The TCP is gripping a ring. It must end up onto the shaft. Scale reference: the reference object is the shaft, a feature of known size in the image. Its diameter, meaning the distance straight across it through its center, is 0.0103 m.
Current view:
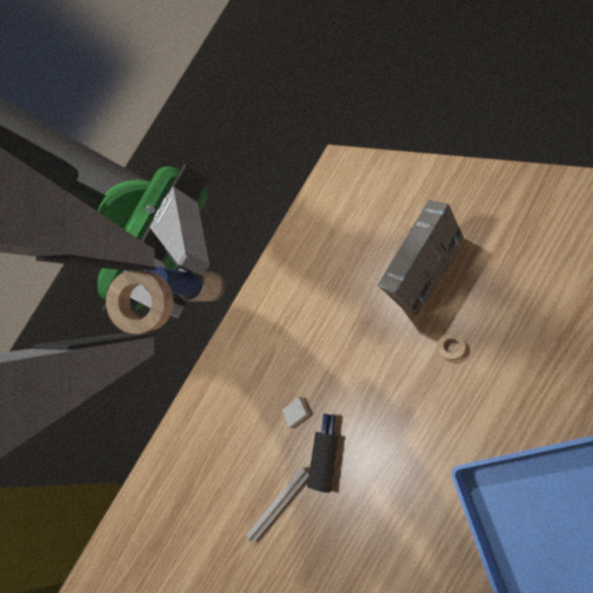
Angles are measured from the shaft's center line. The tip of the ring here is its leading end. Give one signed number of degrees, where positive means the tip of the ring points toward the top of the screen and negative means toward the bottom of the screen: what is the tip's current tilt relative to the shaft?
3

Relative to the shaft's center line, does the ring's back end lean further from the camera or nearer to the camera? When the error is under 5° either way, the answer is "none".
none

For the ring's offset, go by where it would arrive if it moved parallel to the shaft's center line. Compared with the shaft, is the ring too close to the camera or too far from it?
Too close

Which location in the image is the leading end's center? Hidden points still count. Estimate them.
(145, 301)

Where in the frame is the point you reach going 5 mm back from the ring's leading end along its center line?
(136, 301)

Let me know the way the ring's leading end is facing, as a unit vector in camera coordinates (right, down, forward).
[0.16, -0.02, 0.99]

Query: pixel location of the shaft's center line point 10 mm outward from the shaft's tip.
(138, 277)

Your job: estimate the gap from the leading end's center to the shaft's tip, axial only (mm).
6.9 mm

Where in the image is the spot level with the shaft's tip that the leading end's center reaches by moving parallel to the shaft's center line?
(156, 301)
